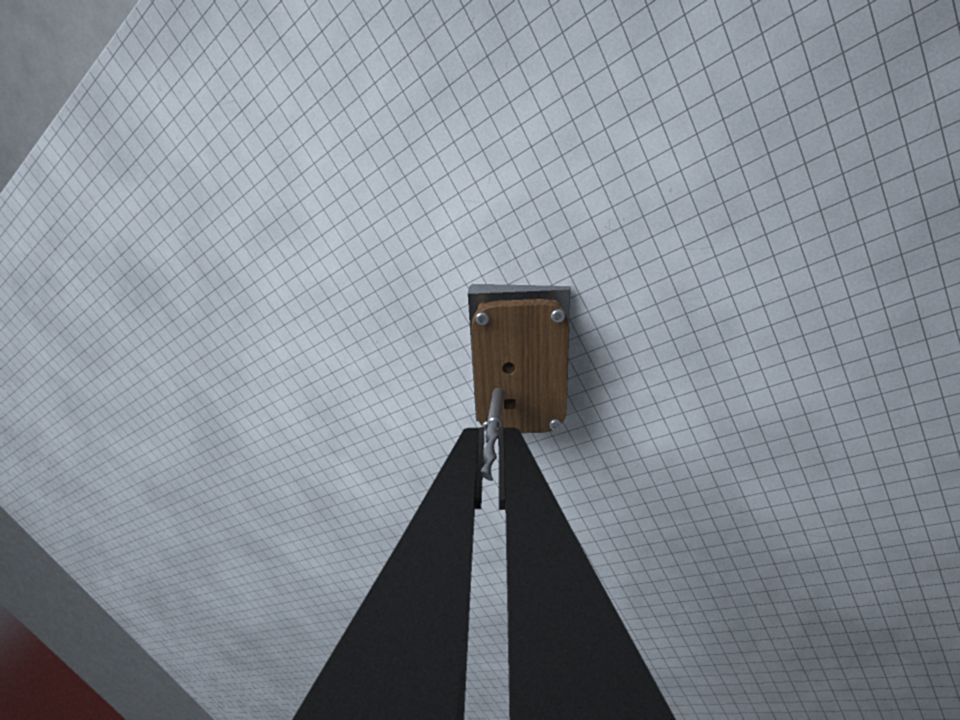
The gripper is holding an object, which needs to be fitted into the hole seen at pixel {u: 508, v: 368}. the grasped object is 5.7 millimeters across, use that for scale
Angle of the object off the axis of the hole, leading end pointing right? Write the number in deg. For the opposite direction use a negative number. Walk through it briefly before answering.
Leading end at [498, 392]
50 mm back along its center line: [489, 457]
If it were straight, that would be at [499, 457]
The difference has a component of 9.8 px left
At about 2.66 px/mm, that's 9.8 / 2.66 = 3.7 mm
Its tail end leans asin(3.7 / 50) = 4° that way, so its leading end points right
So: +4
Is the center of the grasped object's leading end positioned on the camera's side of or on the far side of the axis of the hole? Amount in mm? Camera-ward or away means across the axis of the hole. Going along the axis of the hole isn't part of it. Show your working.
Leading end at [498, 392], hole at [508, 368]
Gap along the axis ≈ 3.1 mm
Pushed straight in, it lands at [498, 389]
Its miss has a component of 20.5 px away from the camera
Scale that way ≈ 1.87 px/mm
Offset = 20.5 / 1.87 = 11.0 mm
So: 11.0 mm to the far side
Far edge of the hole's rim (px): [509, 374]
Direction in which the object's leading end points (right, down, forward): [0.11, -0.42, 0.90]
